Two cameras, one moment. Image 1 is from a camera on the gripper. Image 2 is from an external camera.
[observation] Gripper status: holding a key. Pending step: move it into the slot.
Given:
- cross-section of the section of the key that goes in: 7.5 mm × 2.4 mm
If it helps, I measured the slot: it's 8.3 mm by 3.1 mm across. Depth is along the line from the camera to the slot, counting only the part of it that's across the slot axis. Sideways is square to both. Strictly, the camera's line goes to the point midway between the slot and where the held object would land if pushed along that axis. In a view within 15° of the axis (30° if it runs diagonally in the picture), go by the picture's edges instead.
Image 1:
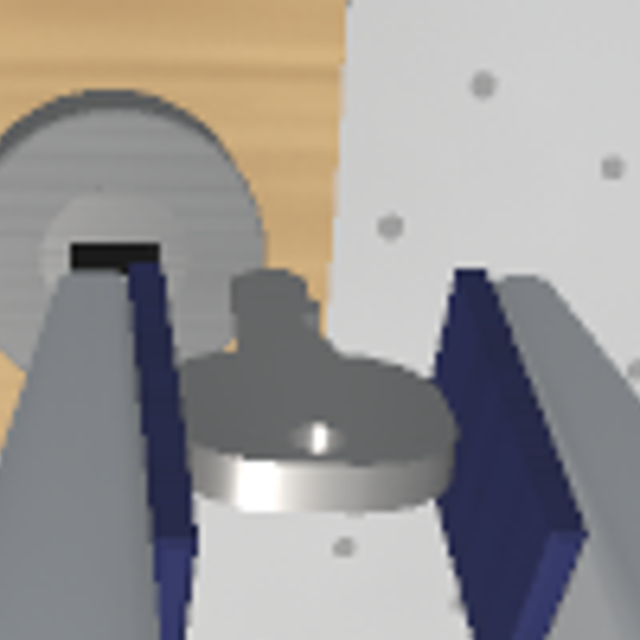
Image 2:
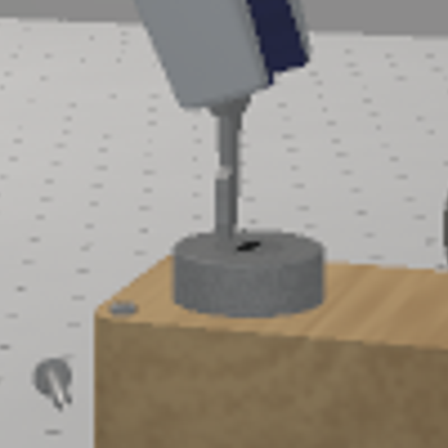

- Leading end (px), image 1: [270, 281]
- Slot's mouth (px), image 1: [114, 259]
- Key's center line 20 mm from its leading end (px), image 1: [290, 362]
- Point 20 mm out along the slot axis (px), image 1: [131, 334]
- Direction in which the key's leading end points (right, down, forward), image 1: [0.09, -0.39, 0.92]
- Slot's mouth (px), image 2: [248, 246]
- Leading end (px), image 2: [225, 238]
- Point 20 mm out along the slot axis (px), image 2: [250, 139]
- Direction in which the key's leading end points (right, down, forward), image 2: [-0.03, 1.00, 0.00]
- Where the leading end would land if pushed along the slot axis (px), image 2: [224, 263]
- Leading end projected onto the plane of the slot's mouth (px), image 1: [262, 266]
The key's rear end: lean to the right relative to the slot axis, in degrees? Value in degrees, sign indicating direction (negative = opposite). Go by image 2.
1.2
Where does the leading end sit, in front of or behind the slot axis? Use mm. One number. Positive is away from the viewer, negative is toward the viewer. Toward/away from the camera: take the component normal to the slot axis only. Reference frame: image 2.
-13
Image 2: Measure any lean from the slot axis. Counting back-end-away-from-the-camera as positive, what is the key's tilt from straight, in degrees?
4.8 degrees
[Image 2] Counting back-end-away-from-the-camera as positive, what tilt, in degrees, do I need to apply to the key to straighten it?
-4.8 degrees
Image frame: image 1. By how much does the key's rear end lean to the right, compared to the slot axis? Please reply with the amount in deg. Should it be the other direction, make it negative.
-4.6
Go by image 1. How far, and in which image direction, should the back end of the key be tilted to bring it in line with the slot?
4.6° to the right
